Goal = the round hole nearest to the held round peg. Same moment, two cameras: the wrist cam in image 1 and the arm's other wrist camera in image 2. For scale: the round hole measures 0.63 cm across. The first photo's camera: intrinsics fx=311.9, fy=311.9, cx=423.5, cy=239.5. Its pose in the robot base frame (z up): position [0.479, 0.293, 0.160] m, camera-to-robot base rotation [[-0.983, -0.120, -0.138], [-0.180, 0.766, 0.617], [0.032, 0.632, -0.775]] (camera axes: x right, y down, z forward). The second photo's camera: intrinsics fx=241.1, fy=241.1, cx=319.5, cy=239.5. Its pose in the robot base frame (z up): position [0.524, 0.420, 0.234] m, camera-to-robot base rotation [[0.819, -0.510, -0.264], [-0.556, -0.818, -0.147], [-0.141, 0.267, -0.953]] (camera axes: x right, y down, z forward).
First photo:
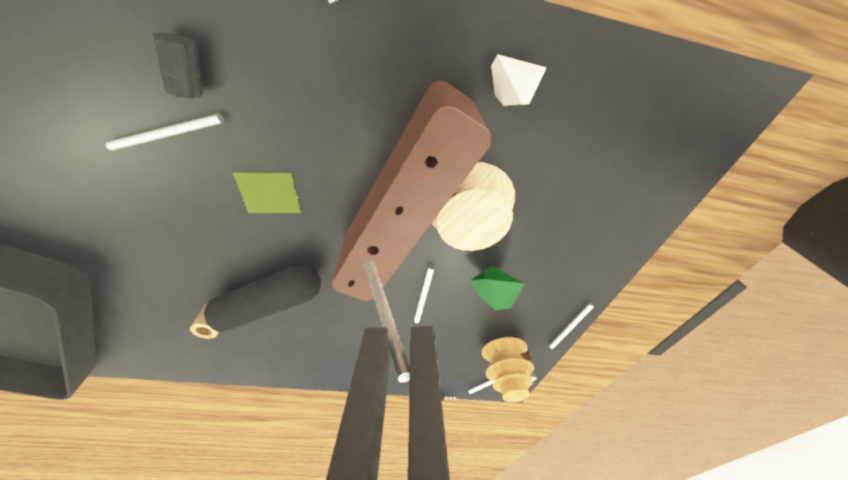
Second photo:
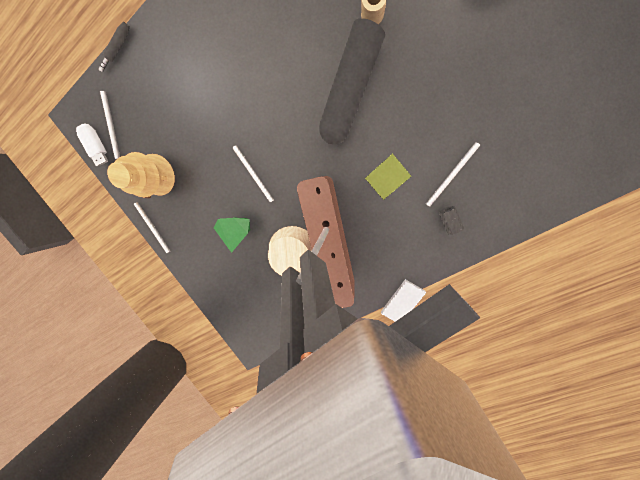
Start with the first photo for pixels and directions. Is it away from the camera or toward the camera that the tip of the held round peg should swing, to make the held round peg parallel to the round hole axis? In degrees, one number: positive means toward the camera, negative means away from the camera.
10
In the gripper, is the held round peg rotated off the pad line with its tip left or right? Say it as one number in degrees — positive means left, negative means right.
17
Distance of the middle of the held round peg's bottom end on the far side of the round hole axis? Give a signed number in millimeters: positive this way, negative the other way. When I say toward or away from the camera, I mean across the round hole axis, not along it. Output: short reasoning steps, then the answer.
The first photo: tip at [369, 264], round hole at [373, 250]
The second photo: tip at [326, 229], round hole at [325, 224]
Let g be the gap along the axis, d the offset away from the first photo's camera, and s the offset to the right in the first photo
s ≈ -0.7 mm
In the first photo it looks 6.6 mm out along the axis: 0.66 g + 0.75 d = 6.6
In the second photo it looks 2.4 mm across the axis (right is positive): -0.88 d - 0.48 s = 2.4
Solving: g = 12.7 mm, d = -2.3 mm
So: -2.3
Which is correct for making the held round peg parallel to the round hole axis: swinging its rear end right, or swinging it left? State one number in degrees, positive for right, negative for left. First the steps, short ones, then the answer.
Tip at [369, 264]
50 mm back along its center line: [396, 348]
If it were straight, that would be at [354, 364]
The difference has a component of 38.6 px right
At about 2.93 px/mm, that's 38.6 / 2.93 = 13.2 mm
Its rear end leans asin(13.2 / 50) = 15° that way, so its tip points left
So: -15
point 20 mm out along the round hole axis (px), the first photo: [368, 279]
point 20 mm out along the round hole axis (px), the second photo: [322, 229]
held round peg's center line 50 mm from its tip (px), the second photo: [306, 269]
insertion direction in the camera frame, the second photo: [0.14, -0.27, 0.95]
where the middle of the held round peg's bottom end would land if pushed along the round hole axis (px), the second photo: [328, 226]
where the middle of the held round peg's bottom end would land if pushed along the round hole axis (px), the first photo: [372, 246]
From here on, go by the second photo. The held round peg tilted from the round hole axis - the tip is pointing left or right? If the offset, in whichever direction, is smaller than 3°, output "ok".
right
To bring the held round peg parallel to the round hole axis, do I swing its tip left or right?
left
